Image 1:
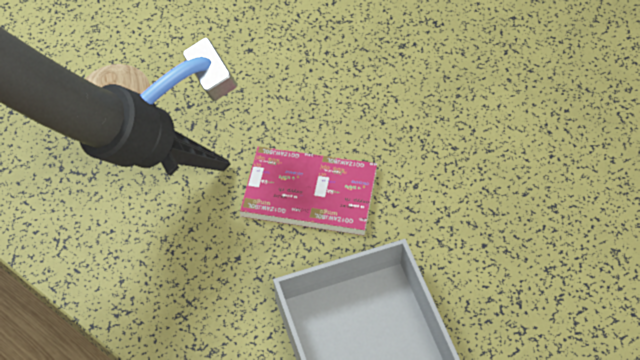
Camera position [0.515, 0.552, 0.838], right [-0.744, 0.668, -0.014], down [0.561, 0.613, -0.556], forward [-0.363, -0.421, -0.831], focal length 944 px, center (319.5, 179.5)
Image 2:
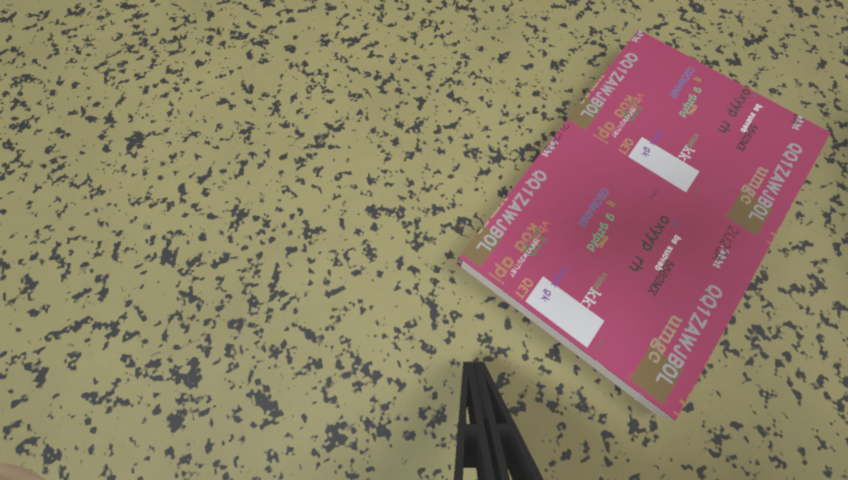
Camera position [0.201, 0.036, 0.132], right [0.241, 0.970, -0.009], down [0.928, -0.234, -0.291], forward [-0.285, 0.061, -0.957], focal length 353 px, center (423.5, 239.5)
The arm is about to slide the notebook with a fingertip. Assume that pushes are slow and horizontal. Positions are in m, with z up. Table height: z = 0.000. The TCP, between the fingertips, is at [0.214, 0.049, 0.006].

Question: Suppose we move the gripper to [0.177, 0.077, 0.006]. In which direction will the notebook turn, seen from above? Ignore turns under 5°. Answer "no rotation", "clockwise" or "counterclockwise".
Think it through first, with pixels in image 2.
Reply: The push goes from [472, 376] to [518, 252].
In image 2, it goes mostly up.
The center of mass is at [645, 197].
The push's line passes left of the center of mass.
Pushing up, left of the center of mass, turns it clockwise.
Answer: clockwise

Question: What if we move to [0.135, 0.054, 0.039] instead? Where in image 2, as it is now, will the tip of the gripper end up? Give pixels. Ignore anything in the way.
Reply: [429, 117]

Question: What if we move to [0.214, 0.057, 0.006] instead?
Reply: [497, 369]
